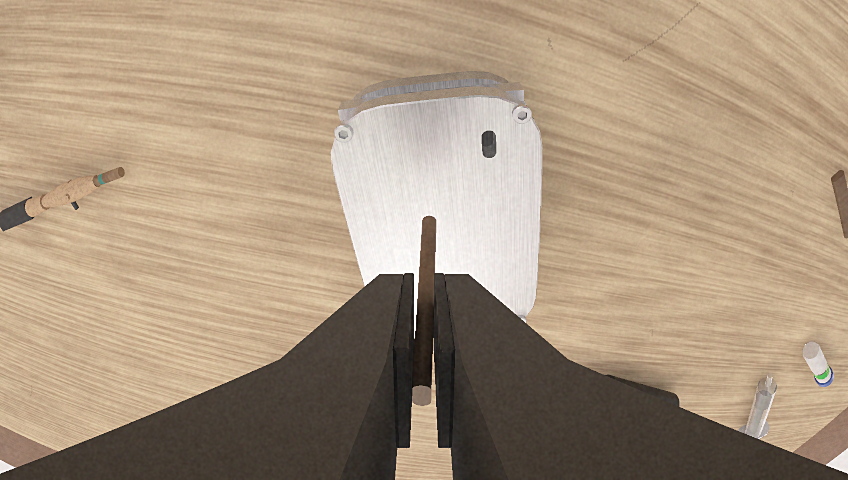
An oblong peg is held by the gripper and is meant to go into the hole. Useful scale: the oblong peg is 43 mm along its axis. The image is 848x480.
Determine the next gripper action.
Swing the oblong peg's rear end 3° right and 4° towards the camera, pivoting on its tip. Turn it 7° counterclockwise, as seen from its rear end. Shift the oblong peg 16.7 mm right and 10.7 mm towards the camera. Then push it straight in.
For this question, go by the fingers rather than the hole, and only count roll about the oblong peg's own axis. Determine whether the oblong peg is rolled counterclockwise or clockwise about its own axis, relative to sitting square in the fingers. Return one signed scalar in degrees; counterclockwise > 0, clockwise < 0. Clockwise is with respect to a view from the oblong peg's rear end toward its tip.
0
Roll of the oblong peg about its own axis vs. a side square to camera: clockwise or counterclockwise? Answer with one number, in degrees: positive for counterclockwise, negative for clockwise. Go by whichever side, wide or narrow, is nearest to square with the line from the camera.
2
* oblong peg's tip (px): (429, 228)
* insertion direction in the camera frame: [0.00, -0.62, 0.78]
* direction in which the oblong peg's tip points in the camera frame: [0.04, -0.68, 0.73]
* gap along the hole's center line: 17.1 mm
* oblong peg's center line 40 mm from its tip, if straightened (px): (431, 371)
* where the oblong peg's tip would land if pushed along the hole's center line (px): (428, 188)
